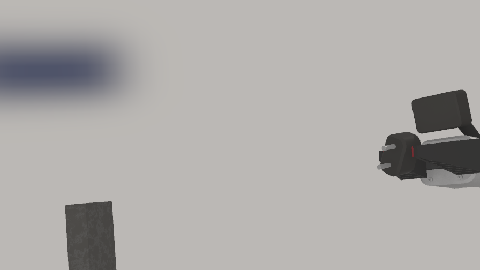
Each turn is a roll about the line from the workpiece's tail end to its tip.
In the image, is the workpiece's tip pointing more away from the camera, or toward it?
Toward

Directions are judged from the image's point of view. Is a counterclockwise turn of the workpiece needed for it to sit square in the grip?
Yes

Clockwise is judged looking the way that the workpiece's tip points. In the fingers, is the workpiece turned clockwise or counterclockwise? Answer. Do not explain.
Counterclockwise
